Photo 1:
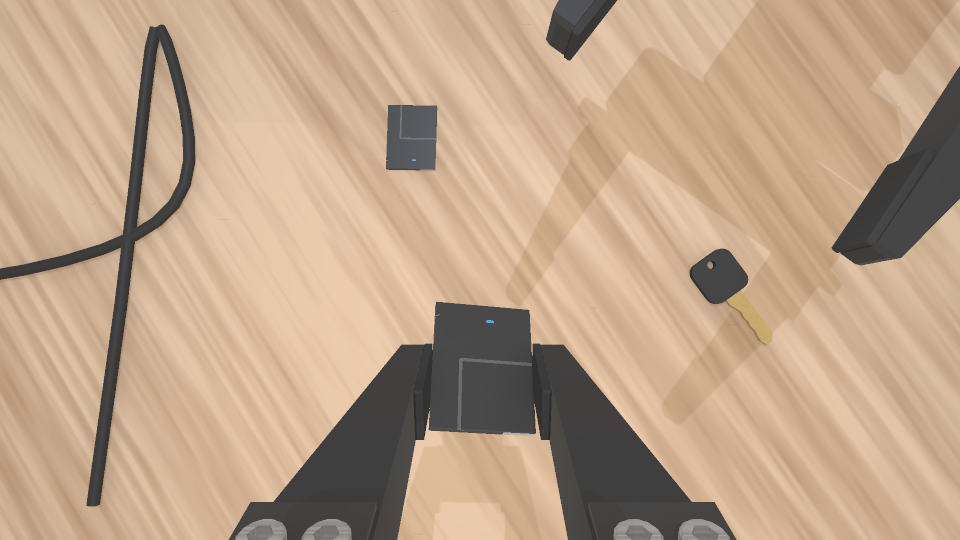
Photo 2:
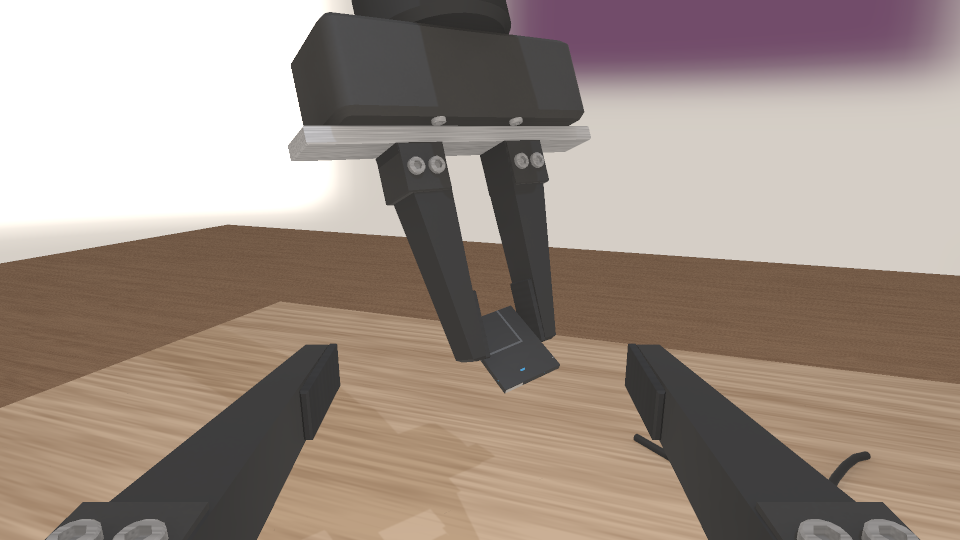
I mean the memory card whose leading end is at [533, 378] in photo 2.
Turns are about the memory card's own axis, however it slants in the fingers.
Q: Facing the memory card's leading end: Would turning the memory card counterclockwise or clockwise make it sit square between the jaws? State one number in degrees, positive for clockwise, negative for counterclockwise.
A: 10

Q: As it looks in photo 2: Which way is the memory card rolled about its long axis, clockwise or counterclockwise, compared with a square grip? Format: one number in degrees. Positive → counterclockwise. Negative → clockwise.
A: 10

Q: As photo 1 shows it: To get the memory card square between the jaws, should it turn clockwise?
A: No

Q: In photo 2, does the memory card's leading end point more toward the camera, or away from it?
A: Toward
